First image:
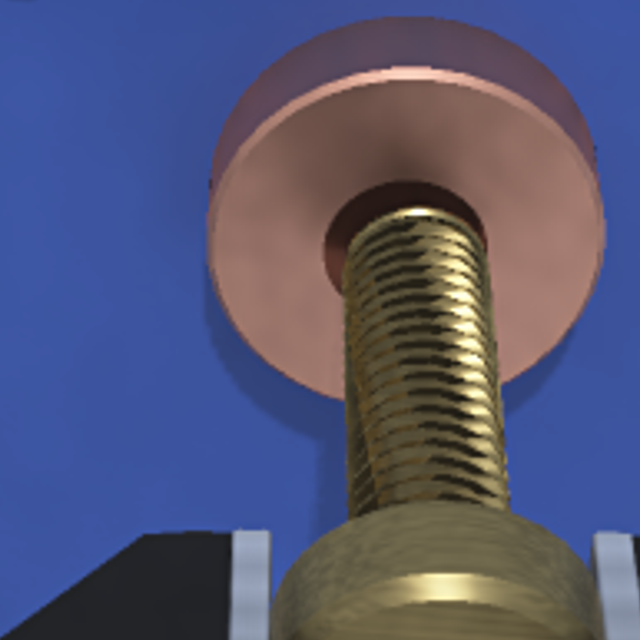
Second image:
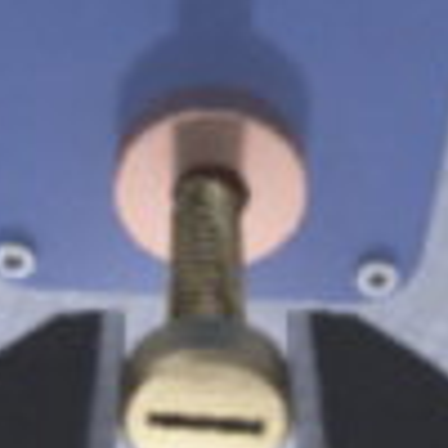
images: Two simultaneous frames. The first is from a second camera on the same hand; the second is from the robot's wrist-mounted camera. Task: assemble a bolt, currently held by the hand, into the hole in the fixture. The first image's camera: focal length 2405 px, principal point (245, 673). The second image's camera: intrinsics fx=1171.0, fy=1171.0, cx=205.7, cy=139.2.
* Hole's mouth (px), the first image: (405, 252)
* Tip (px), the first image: (415, 264)
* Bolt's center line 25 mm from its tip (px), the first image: (432, 579)
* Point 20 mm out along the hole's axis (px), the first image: (414, 478)
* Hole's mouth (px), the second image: (210, 195)
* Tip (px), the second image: (206, 207)
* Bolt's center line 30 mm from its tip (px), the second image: (206, 395)
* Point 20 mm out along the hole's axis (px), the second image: (212, 314)
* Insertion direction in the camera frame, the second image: [-0.01, -0.54, 0.84]
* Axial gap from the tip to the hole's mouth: 1.8 mm
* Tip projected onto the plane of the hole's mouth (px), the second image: (206, 198)
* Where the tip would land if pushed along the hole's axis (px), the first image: (414, 246)
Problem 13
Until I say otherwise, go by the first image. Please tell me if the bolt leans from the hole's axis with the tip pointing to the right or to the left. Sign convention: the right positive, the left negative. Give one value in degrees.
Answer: 0
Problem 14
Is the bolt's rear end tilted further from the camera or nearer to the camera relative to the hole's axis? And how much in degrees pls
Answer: Further, 3°
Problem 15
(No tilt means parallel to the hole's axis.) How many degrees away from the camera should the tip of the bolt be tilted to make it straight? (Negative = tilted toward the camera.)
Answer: 3°
